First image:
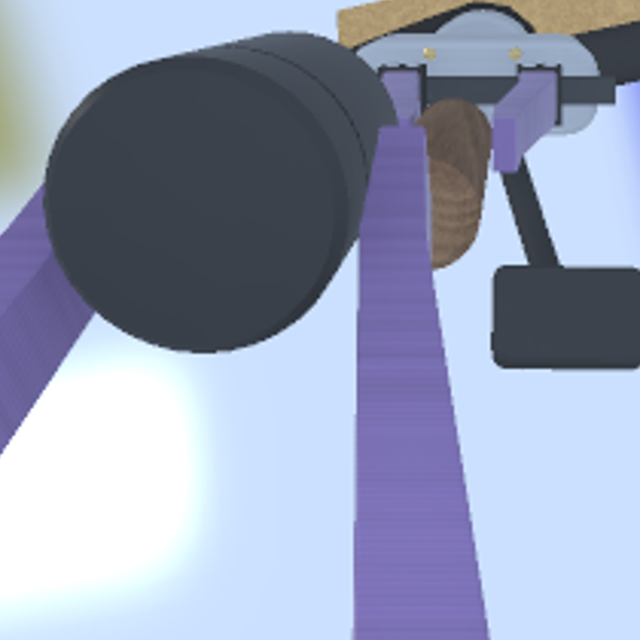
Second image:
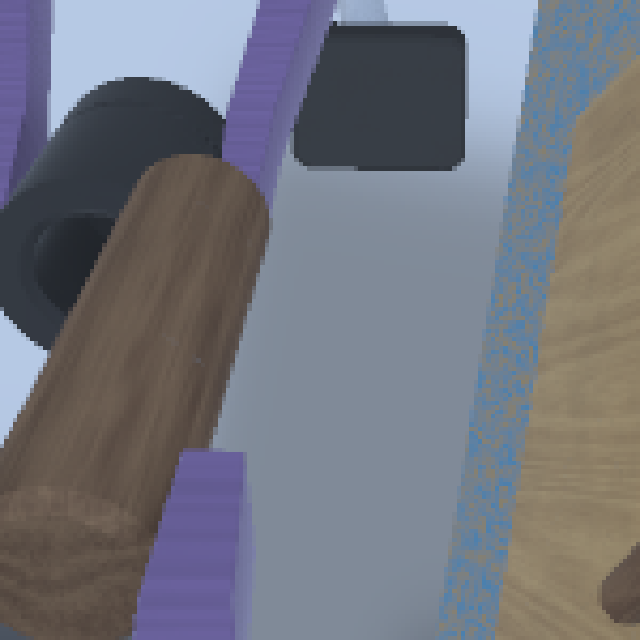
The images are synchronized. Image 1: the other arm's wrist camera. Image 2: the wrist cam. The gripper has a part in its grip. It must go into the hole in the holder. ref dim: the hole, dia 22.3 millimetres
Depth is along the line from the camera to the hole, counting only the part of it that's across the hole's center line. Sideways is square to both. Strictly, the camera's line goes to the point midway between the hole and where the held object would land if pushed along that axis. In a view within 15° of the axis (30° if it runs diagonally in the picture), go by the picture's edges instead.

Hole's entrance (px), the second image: (96, 278)
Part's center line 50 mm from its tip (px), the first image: (444, 161)
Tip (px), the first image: (421, 218)
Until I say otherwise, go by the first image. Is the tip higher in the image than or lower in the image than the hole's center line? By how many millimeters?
Lower, 16.7 mm
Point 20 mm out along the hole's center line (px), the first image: (319, 119)
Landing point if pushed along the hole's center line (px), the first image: (416, 230)
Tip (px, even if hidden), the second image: (202, 213)
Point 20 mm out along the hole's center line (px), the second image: (65, 340)
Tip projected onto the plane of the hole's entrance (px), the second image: (211, 190)
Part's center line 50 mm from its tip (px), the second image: (132, 392)
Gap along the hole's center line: 8.2 mm
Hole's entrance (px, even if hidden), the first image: (293, 138)
